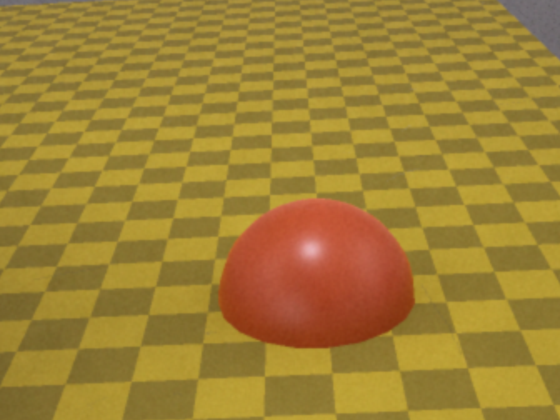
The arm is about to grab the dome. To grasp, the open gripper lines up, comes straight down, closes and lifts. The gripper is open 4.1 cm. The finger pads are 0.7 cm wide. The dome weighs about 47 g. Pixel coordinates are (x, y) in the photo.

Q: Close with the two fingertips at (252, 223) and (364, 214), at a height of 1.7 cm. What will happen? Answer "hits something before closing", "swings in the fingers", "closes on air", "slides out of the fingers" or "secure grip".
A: slides out of the fingers
